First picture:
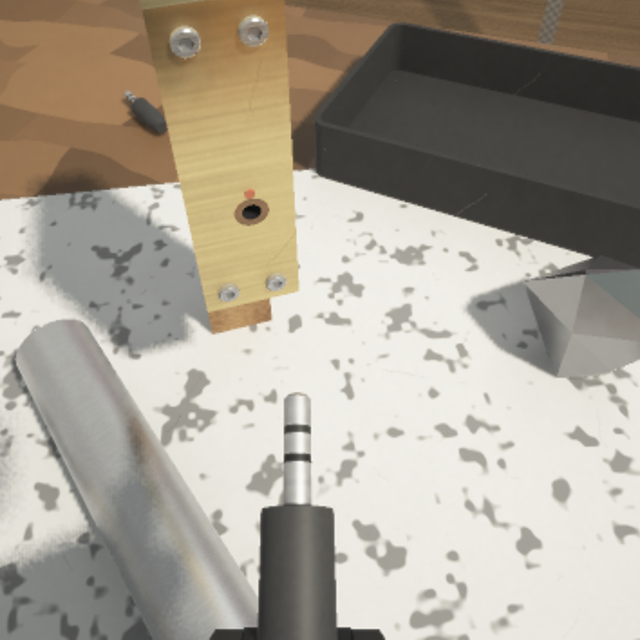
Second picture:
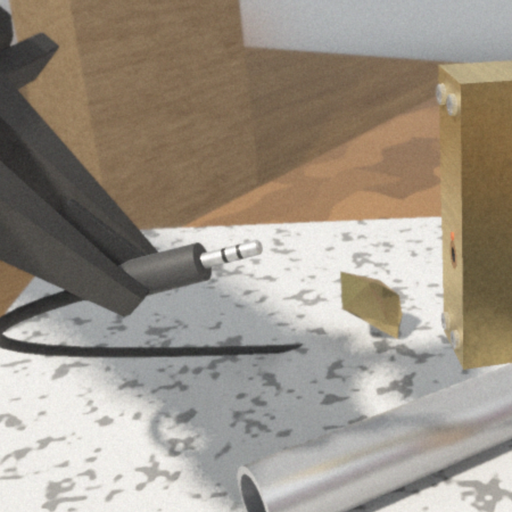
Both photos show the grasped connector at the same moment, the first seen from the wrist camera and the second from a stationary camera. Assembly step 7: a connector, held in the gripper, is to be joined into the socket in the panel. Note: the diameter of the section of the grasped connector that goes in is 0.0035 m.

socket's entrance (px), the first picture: (251, 212)
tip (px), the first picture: (297, 395)
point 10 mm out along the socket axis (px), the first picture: (263, 248)
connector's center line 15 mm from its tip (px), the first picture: (297, 518)
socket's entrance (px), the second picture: (453, 254)
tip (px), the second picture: (260, 246)
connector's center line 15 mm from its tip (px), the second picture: (198, 262)
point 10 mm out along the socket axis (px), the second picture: (411, 259)
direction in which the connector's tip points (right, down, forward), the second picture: [0.96, -0.24, -0.14]
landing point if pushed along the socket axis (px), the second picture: (450, 227)
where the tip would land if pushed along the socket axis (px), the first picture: (234, 191)
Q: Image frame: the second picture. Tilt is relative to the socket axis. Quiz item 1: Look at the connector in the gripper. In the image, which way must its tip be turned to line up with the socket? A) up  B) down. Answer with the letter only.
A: B
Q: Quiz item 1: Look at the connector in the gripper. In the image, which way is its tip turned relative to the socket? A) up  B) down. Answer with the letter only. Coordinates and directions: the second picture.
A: A
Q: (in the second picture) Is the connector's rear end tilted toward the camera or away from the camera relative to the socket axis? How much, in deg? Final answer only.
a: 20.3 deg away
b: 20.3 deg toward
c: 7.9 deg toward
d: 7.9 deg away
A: a
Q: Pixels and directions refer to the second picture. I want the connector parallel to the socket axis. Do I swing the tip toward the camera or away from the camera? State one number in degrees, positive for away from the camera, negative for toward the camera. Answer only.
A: 20.3
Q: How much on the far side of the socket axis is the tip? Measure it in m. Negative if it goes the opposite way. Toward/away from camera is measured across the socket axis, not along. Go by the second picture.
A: 0.0002
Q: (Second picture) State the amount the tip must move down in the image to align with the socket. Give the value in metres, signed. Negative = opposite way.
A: 0.0064
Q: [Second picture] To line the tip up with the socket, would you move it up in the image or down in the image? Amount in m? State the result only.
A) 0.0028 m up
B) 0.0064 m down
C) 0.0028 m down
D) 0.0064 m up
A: B
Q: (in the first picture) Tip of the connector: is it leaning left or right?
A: Right.
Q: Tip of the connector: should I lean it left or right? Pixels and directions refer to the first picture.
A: Left.
